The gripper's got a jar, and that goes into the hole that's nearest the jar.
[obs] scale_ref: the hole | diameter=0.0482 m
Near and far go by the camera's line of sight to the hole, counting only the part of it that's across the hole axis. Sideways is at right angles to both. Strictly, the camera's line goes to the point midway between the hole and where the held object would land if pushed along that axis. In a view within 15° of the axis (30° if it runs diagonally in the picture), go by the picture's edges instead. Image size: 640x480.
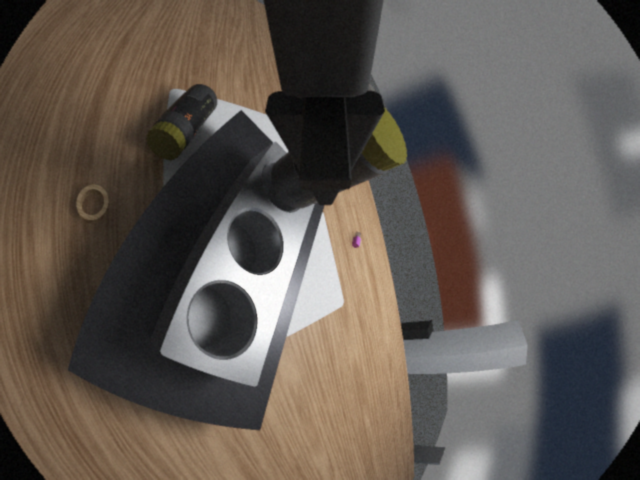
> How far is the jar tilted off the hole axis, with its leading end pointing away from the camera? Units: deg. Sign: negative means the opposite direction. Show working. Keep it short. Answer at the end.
Leading end at [293, 182]
50 mm back along its center line: [335, 157]
If it were straight, that would be at [342, 158]
The difference has a component of 4.8 px towards the camera
At about 0.6 px/mm, that's 4.8 / 0.6 = 8.0 mm
Its back end leans asin(8.0 / 50) = 9° that way, so its leading end points away from the camera
So: 9
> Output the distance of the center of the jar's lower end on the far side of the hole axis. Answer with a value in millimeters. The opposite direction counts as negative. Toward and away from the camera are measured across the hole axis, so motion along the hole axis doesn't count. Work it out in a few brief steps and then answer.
Leading end at [293, 182], hole at [284, 185]
Gap along the axis ≈ 14.7 mm
Pushed straight in, it lands at [282, 189]
Its miss has a component of 3.9 px towards the camera
Scale that way ≈ 0.73 px/mm
Offset = 3.9 / 0.73 = 5.3 mm
So: -5.3
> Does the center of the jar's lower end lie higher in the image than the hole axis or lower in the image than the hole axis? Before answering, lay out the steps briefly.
Leading end at [293, 182], hole at [284, 185]
Gap along the axis ≈ 14.7 mm
Pushed straight in, it lands at [282, 189]
Its miss has a component of 2.1 px down in the image
Scale that way ≈ 1.11 px/mm
Offset = 2.1 / 1.11 = 1.9 mm
So: Lower
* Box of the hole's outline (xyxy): [263, 161, 302, 210]
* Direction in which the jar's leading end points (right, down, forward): [-0.67, 0.17, 0.73]
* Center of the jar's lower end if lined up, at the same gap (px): [295, 179]
